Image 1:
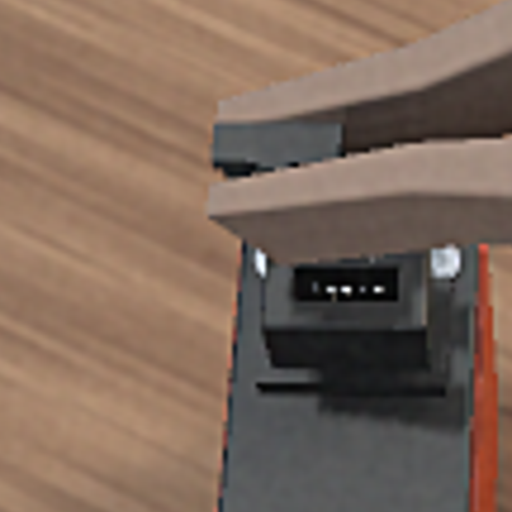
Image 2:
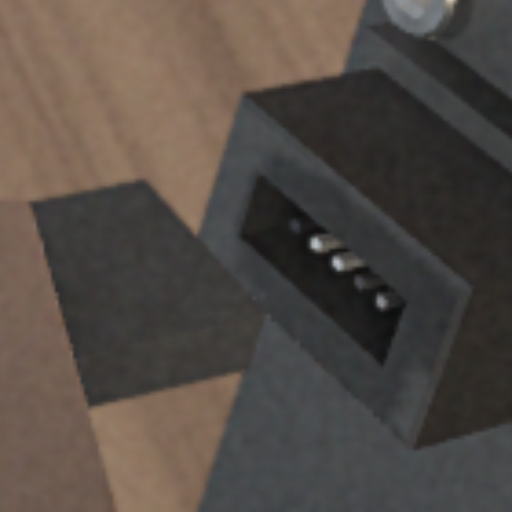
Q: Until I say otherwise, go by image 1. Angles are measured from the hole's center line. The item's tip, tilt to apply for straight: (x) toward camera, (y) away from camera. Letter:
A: x
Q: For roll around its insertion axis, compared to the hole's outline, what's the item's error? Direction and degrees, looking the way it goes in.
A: Clockwise 3°
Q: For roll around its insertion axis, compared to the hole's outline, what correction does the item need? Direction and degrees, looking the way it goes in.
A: Counterclockwise 3°
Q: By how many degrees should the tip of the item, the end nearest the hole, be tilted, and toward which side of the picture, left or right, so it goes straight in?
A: 5° to the left
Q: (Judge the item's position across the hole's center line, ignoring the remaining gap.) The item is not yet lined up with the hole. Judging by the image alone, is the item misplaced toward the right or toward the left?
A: Toward the left
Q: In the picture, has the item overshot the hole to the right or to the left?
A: It has overshot to the left.
